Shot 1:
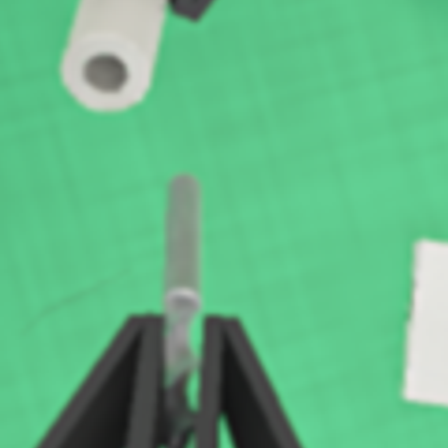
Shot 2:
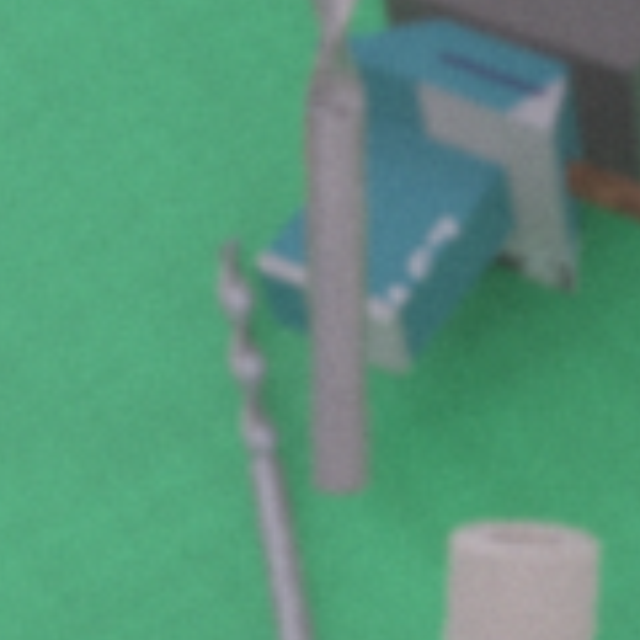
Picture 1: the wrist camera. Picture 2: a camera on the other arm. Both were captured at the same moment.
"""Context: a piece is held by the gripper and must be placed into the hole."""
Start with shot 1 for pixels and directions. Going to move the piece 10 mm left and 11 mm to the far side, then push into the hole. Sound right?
No. That move goes the wrong way. Swing the piece's tail end 3.9 deg left and 4.2 deg to the far side, pivoting on its leading end. Move the piece 10 mm left and 11 mm to the near side. Then slide it straight in.
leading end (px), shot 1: x=183, y=187
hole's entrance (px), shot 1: x=105, y=74
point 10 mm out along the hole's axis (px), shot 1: x=92, y=122
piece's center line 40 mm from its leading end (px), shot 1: x=179, y=402
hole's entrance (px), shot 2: x=526, y=536
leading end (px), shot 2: x=341, y=490
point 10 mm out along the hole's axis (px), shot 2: x=536, y=371
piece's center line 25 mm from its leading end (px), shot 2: x=334, y=90
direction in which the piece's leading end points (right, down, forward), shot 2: [-0.02, 0.95, 0.31]
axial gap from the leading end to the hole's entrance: 0 mm
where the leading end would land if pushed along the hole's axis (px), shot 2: x=340, y=494
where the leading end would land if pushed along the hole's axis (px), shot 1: x=183, y=186
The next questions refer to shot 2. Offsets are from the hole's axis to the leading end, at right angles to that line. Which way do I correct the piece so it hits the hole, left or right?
right
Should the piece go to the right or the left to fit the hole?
It should go to the right.
